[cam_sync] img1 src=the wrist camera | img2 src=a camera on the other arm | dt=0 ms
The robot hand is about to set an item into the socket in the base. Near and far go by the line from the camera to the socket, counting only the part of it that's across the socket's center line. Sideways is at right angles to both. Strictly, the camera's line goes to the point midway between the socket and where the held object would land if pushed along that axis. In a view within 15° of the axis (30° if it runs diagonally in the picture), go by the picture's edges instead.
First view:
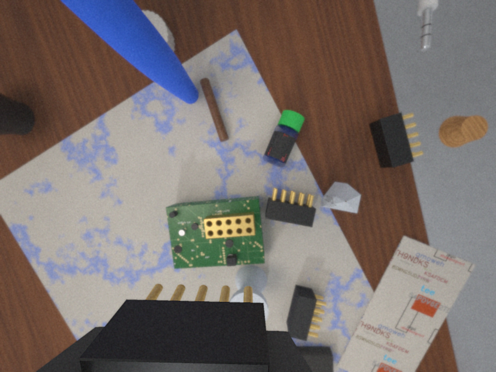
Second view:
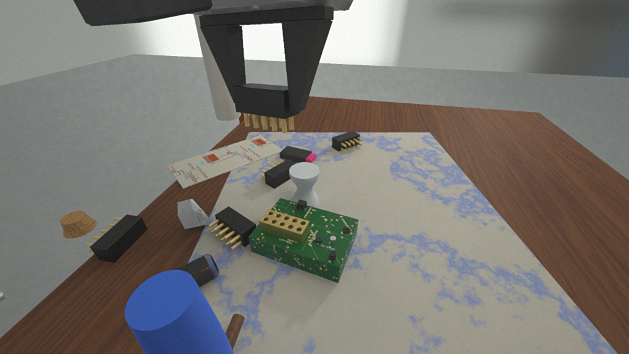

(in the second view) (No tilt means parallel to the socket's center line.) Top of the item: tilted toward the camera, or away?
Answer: Away
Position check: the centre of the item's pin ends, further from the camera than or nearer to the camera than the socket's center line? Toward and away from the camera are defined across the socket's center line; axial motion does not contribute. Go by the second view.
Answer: Further
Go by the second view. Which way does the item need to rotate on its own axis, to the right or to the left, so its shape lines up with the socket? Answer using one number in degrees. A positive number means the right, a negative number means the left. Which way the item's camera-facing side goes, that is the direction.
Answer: +8
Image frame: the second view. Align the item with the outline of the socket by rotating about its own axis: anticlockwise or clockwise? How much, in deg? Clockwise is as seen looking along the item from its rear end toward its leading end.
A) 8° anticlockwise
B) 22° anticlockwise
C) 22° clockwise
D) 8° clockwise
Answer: A
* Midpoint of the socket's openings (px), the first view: (229, 227)
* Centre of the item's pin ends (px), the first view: (203, 298)
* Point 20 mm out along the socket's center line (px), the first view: (224, 235)
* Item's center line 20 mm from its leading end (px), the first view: (186, 358)
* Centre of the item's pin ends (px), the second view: (269, 127)
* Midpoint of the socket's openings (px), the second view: (284, 220)
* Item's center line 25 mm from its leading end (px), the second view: (265, 89)
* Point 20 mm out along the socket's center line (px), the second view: (282, 203)
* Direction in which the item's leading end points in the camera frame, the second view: [0.01, 0.89, 0.46]
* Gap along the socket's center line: 85.8 mm
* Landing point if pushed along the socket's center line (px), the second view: (278, 218)
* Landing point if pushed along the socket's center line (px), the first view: (236, 226)
